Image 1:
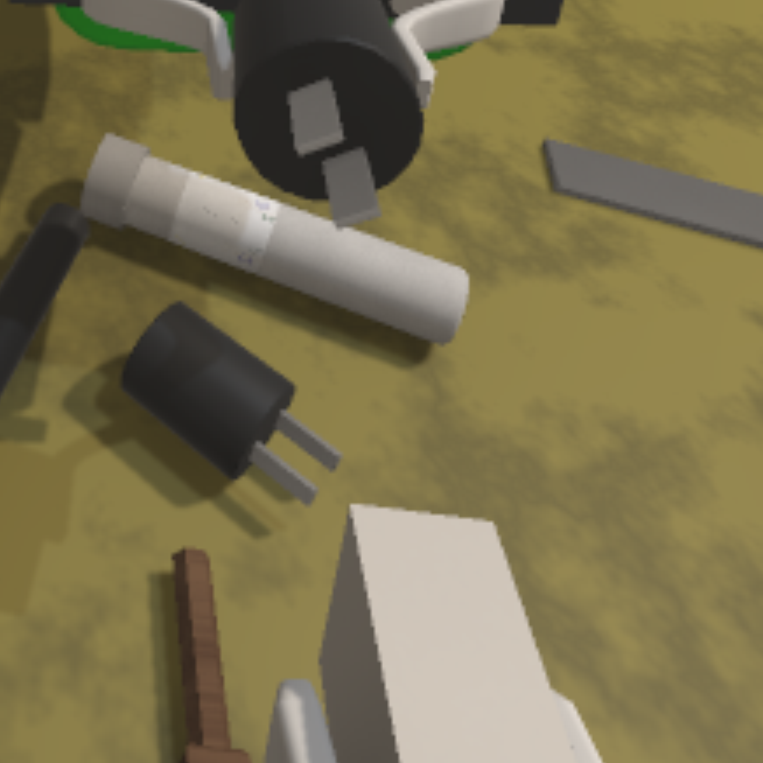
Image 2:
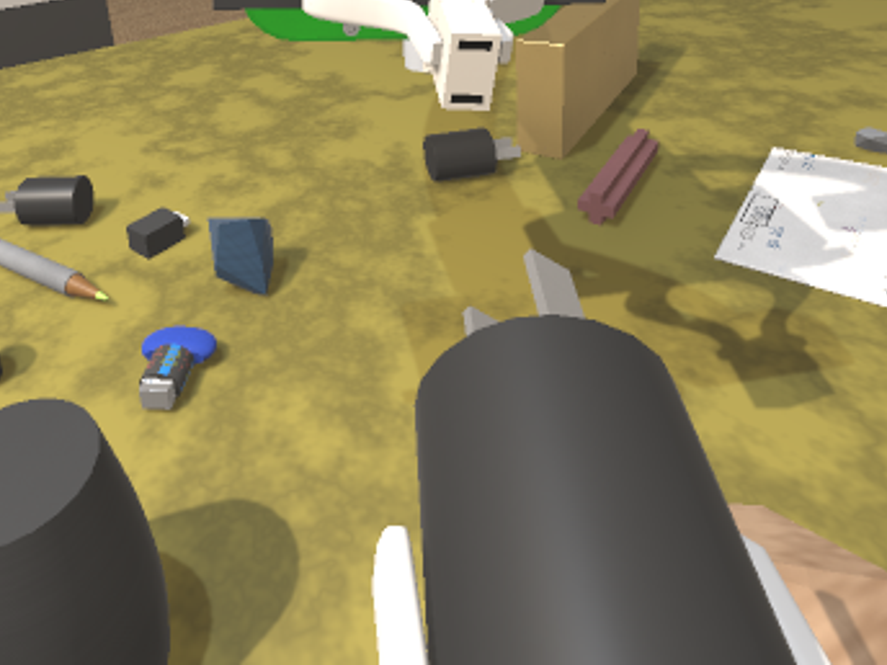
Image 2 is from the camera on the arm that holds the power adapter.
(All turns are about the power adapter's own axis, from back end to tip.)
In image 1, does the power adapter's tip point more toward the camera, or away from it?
toward

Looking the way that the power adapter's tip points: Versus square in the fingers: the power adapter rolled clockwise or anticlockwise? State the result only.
clockwise
